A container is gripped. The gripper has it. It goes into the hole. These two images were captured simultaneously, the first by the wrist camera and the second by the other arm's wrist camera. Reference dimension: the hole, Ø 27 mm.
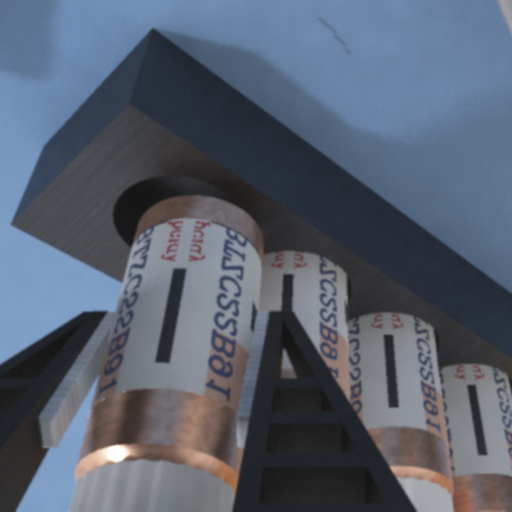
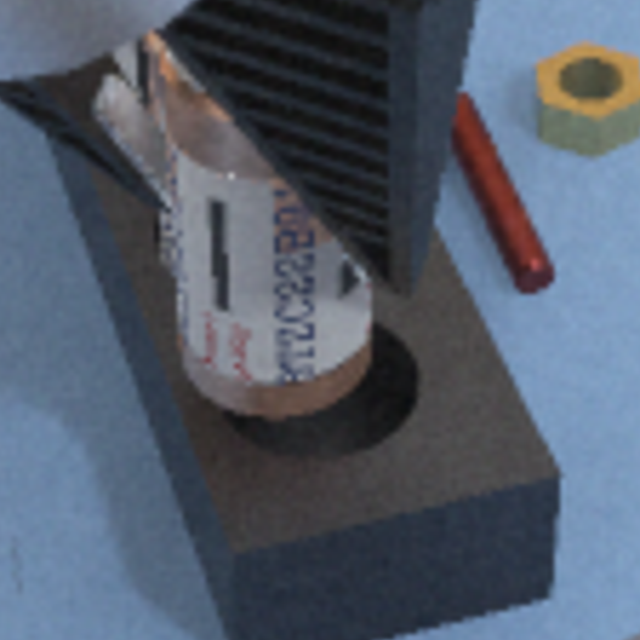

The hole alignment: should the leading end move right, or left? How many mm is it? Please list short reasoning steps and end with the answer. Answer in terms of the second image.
Leading end at (276, 356), hole at (316, 382)
Gap along the axis ≈ 3.7 mm
Pushed straight in, it lands at (277, 376)
Its miss has a component of 39.1 px left
Scale that way ≈ 7.62 px/mm
Offset = 39.1 / 7.62 = 5.1 mm
Answer: Right, 5.1 mm
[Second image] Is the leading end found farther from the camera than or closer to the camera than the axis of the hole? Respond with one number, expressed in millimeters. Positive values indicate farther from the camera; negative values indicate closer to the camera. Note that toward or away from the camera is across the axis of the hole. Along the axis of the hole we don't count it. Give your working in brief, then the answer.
The second image: leading end at (276, 356), hole at (316, 382)
The first image: leading end at (201, 233), hole at (180, 224)
Let g be the gap along the axis, d the offset away from the second image's camera, and s the offset to the right in the second image
s ≈ -5.1 mm
In the second image it looks 3.4 mm out along the axis: 0.69 g + 0.73 d + 0.01 s = 3.4
In the first image it looks 4.5 mm across the axis (right is positive): 0.71 d - 0.71 s = 4.5
Solving: g = 3.7 mm, d = 1.2 mm
Answer: 1.2
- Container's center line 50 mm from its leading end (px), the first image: (160, 477)
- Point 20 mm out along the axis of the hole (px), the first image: (164, 303)
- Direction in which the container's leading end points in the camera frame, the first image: [0.01, -0.70, 0.71]
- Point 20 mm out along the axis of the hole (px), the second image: (314, 272)
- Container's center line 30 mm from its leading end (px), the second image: (271, 186)
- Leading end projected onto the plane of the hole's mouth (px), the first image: (204, 219)
